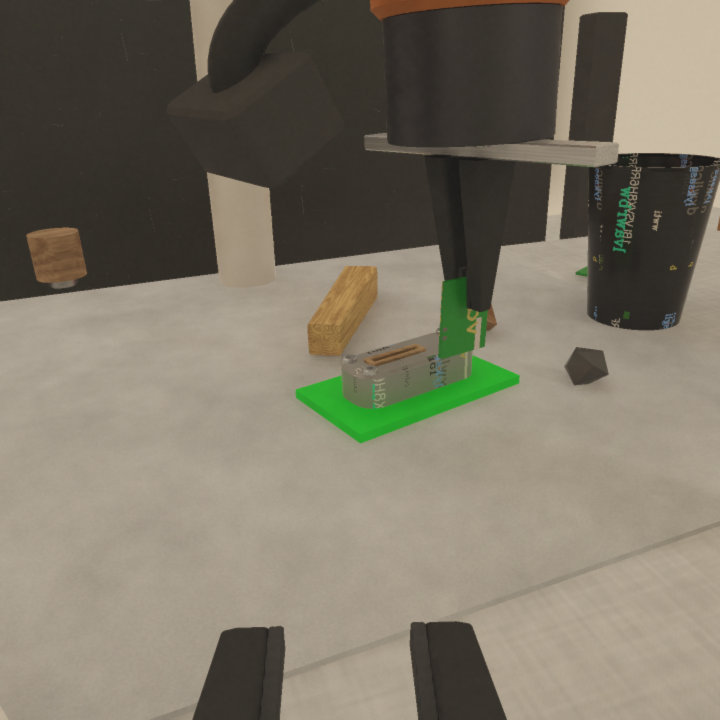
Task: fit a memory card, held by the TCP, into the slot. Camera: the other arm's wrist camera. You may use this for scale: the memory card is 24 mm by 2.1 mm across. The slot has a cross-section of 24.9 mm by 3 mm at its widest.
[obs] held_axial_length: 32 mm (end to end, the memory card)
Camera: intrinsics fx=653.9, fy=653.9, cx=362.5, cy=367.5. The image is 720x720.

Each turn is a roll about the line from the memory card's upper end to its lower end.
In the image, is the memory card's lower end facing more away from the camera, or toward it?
Away

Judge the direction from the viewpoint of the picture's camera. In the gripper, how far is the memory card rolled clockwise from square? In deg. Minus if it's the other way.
+1.1

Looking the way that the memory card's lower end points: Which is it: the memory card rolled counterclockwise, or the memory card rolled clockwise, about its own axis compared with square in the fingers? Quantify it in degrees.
Clockwise, 1.1 deg

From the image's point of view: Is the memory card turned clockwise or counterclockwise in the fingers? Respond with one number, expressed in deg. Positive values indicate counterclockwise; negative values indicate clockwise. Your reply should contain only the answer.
-1.1
